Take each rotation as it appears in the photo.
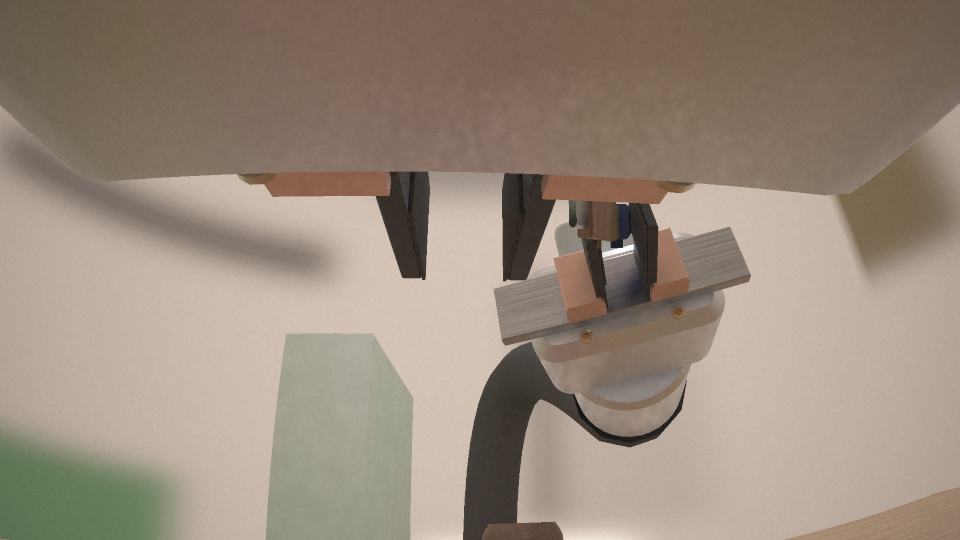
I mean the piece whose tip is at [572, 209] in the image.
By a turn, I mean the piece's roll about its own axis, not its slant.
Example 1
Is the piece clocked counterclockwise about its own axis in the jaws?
No
